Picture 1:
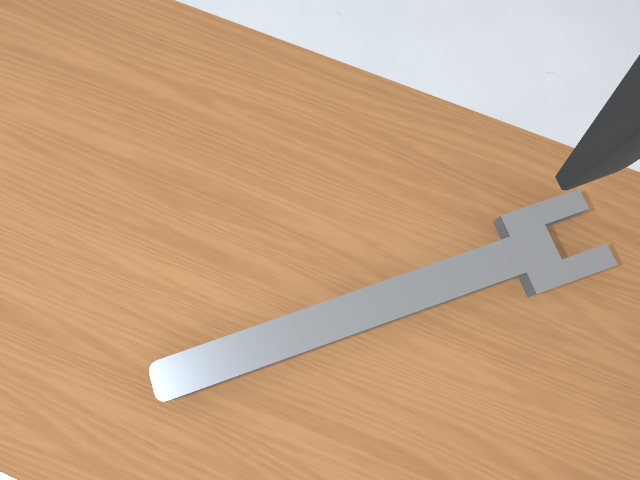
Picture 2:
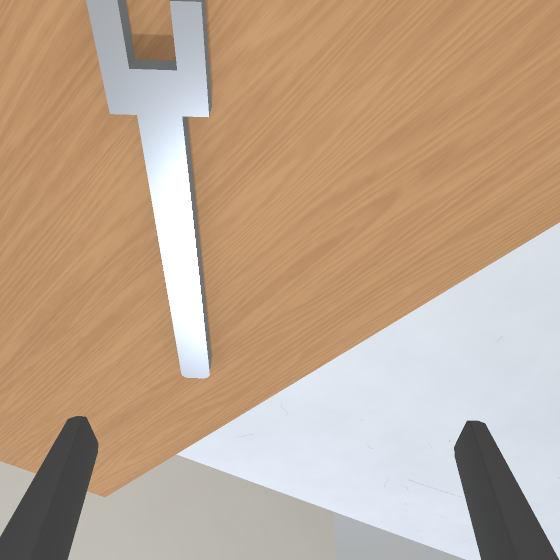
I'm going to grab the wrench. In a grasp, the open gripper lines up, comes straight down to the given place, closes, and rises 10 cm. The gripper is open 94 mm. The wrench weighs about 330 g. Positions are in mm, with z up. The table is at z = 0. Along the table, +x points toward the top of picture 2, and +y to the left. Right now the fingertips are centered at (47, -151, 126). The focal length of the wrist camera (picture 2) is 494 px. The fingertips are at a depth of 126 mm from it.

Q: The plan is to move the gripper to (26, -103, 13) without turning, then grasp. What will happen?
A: The fingers miss it, and close on air.

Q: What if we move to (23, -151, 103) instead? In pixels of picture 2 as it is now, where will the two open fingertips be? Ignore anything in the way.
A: (132, 405) and (423, 408)

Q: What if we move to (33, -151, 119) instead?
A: (112, 435) and (441, 438)
